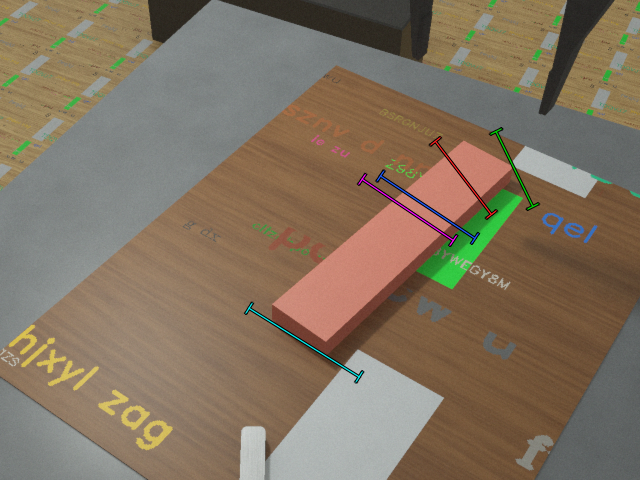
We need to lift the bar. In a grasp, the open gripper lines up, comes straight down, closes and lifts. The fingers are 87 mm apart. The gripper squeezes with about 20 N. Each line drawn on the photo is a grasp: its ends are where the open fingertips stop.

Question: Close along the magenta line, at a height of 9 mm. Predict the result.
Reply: It's held firmly, and lifts cleanly.
